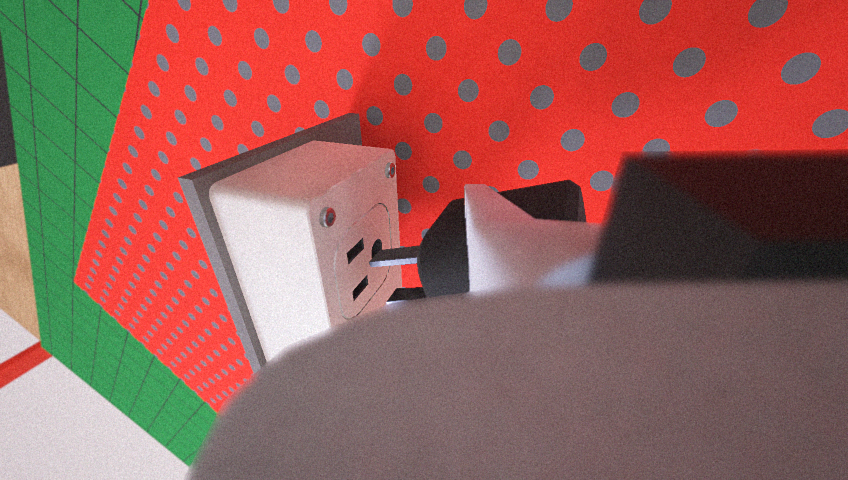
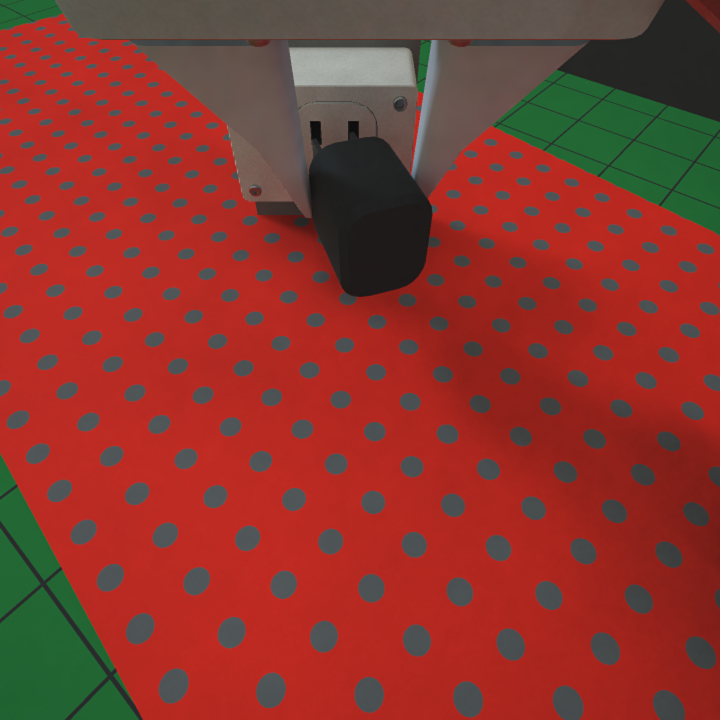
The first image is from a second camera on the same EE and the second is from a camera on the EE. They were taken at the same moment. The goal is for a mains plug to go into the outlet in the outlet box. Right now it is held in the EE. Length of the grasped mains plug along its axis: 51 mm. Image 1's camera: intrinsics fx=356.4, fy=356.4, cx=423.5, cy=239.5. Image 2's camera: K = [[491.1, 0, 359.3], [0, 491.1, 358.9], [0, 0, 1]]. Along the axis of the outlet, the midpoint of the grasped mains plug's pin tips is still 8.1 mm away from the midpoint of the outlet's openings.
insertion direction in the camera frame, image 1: [-0.93, -0.18, 0.32]
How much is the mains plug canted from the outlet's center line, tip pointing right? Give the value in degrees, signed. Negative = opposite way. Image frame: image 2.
-19
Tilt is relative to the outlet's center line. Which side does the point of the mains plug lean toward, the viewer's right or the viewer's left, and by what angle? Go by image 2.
The viewer's left, 19°
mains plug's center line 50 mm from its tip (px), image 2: (386, 252)
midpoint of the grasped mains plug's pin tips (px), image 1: (391, 267)
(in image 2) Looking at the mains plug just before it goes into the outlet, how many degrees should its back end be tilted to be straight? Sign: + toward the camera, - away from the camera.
-2°
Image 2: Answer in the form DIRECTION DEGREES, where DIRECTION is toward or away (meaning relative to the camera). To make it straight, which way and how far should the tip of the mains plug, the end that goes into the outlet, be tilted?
toward 2
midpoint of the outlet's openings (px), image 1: (367, 260)
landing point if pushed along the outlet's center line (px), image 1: (366, 262)
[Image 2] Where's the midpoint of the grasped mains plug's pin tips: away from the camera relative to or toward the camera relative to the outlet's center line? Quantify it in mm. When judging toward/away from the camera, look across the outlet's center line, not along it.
toward, 1 mm
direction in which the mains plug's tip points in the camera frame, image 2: [-0.33, -0.76, 0.57]
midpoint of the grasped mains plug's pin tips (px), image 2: (333, 158)
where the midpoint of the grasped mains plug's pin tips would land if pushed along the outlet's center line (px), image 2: (334, 145)
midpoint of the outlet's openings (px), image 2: (335, 147)
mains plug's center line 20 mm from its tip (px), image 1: (456, 262)
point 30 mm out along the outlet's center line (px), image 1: (467, 282)
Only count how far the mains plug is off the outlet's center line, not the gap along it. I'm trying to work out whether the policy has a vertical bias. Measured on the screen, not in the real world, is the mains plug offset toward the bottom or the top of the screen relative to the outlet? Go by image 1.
Bottom
